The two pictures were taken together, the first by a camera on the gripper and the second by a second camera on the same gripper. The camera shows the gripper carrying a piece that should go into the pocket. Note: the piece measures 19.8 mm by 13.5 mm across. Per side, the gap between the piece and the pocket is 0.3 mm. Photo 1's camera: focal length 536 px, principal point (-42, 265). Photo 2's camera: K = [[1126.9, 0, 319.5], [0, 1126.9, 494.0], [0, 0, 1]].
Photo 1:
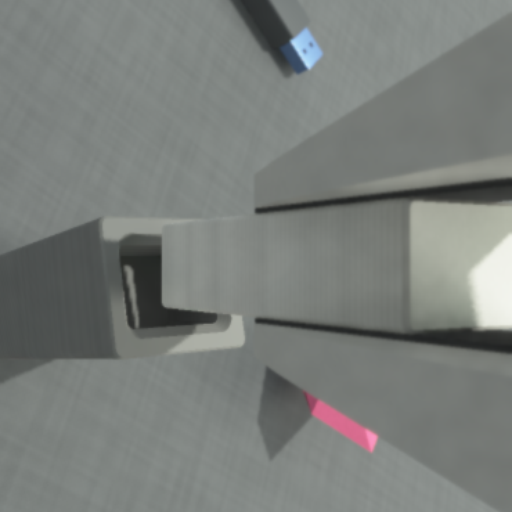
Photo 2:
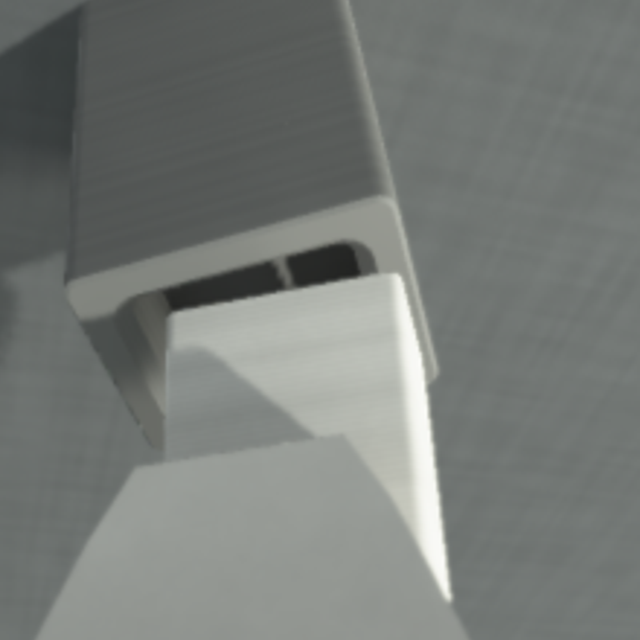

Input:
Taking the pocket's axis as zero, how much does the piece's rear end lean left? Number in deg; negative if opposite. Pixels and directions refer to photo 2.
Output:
4
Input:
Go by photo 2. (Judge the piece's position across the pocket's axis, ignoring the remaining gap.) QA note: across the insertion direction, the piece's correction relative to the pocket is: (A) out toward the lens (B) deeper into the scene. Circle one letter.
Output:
B
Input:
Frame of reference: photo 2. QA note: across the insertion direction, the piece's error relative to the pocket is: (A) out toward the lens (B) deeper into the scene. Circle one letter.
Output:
A
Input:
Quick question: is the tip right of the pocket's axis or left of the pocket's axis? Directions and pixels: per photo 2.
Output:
right
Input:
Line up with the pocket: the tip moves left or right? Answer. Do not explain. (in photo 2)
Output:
left
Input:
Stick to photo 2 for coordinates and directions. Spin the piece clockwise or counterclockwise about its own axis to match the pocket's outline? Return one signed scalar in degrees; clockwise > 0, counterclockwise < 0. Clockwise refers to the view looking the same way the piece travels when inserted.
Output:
-1
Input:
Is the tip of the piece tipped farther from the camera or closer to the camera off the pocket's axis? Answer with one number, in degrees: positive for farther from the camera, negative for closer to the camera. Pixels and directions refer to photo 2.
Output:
-10
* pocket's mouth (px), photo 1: (176, 284)
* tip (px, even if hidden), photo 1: (209, 265)
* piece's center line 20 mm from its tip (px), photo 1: (324, 265)
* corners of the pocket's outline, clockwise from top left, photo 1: (124, 242), (214, 243), (225, 322), (134, 329)
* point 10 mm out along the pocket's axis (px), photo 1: (226, 276)
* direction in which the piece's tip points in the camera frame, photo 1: [-0.31, 0.00, 0.95]
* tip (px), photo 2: (298, 337)
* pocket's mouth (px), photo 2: (262, 339)
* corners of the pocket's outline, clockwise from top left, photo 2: (127, 312), (352, 250), (386, 364), (182, 417)
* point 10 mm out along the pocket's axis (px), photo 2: (270, 419)
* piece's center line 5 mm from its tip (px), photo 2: (301, 385)
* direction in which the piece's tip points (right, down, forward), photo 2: [-0.05, -0.87, 0.49]
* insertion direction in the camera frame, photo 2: [-0.10, -0.77, 0.63]
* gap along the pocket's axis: 3.8 mm
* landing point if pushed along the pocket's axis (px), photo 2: (294, 308)
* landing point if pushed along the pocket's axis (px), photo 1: (191, 269)
